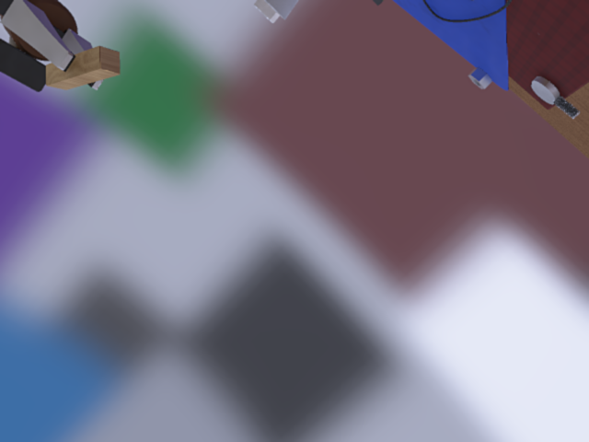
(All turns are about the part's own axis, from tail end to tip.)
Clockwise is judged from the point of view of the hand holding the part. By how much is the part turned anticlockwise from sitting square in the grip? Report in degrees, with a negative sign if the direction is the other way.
-18
